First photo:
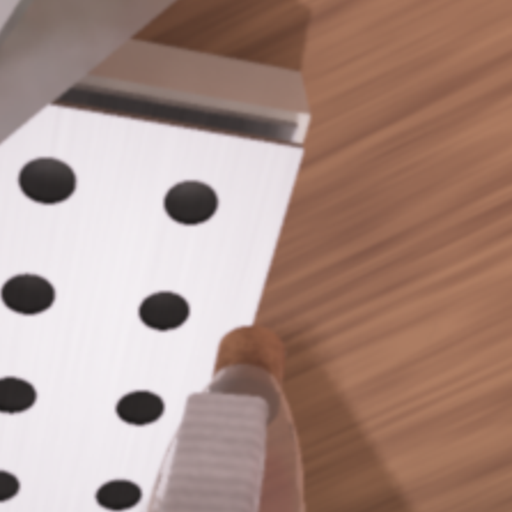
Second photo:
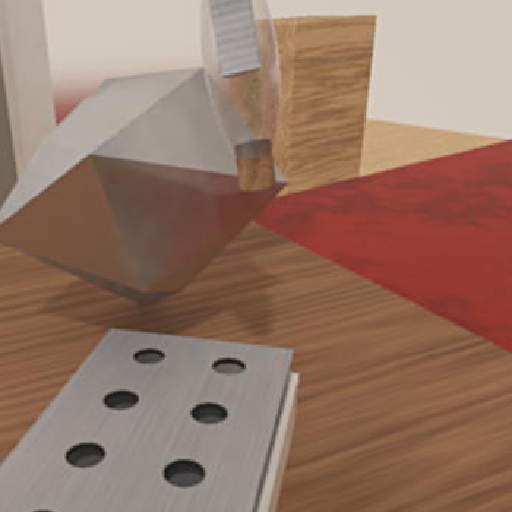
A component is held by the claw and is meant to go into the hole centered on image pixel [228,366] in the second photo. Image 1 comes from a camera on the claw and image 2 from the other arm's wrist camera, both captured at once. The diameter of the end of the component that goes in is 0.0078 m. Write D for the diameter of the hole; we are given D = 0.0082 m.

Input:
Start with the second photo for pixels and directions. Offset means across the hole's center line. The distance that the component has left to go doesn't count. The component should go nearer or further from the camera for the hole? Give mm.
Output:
Nearer, 8 mm.
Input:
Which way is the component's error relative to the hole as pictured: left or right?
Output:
Right
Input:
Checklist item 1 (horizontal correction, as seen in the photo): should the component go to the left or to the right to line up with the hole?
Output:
Left
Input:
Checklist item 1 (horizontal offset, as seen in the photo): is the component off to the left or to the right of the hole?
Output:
Right
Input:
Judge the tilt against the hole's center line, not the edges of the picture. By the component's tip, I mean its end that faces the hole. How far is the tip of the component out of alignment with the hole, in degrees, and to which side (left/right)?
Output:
10 degrees, right
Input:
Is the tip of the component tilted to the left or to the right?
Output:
The tip is tilted to the right.
